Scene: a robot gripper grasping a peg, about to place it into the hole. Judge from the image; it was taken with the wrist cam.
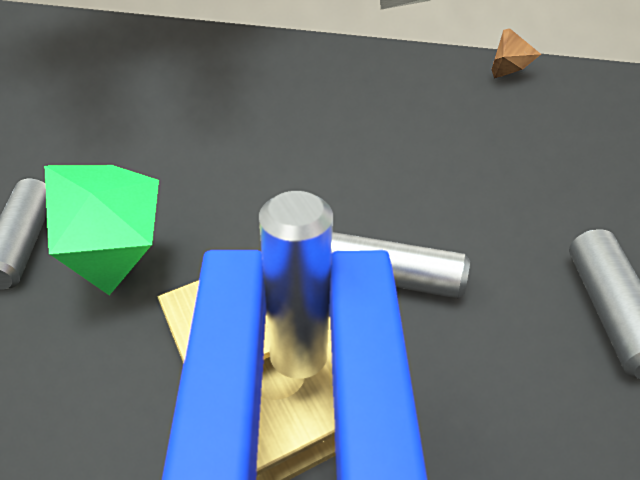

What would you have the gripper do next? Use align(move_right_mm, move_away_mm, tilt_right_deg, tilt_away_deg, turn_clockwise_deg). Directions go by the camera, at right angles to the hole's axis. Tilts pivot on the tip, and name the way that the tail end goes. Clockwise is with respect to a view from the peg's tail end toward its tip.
align(-6.0, 2.4, -4, 0, 0)
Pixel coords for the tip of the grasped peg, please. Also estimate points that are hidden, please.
(299, 358)
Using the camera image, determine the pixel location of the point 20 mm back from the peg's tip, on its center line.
(297, 303)
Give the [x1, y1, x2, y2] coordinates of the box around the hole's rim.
[247, 350, 305, 399]
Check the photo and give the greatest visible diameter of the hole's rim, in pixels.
58 px
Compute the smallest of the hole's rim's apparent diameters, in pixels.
49 px
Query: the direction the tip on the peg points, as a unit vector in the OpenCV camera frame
[-0.01, 0.73, 0.68]
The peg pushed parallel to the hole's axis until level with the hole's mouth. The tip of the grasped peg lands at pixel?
(301, 377)
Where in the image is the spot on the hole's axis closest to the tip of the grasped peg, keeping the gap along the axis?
(273, 354)
